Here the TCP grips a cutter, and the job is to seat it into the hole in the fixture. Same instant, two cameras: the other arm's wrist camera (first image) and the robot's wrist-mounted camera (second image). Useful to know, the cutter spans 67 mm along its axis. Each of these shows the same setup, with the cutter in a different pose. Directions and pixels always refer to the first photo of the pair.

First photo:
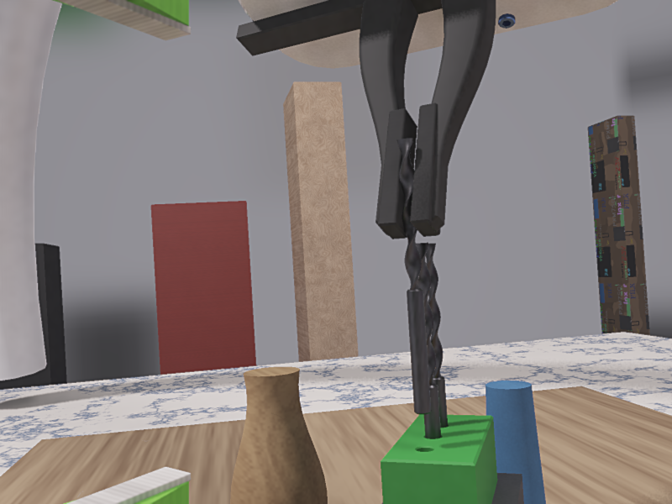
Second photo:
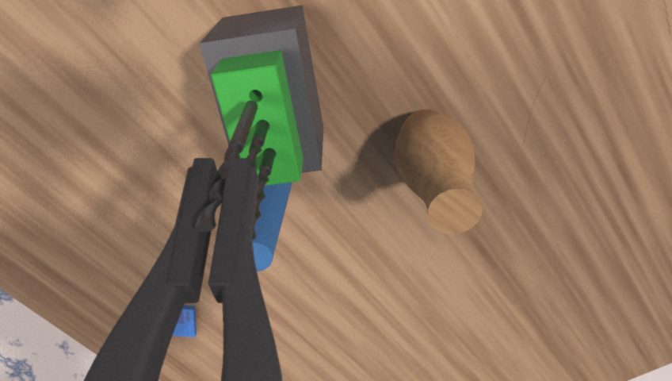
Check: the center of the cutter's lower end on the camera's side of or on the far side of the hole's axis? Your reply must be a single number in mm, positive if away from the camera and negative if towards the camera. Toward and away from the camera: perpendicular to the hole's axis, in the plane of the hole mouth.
0.0

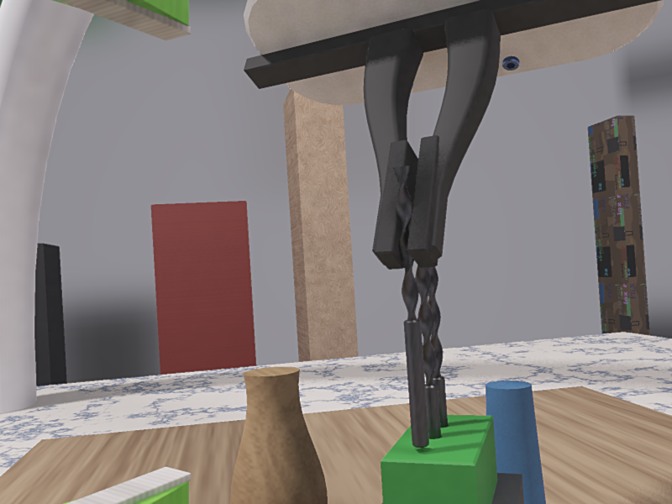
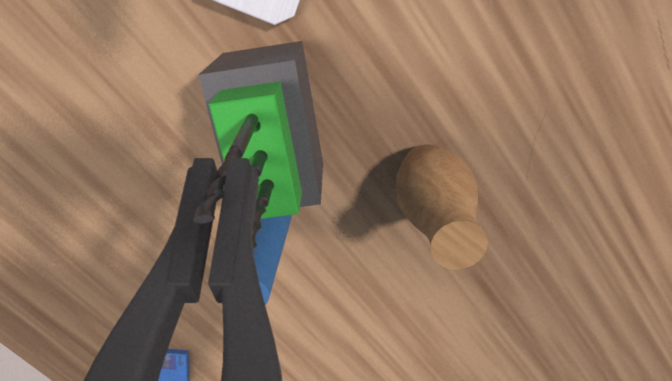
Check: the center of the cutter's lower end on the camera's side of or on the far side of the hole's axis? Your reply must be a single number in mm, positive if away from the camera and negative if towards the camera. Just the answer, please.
-2.6
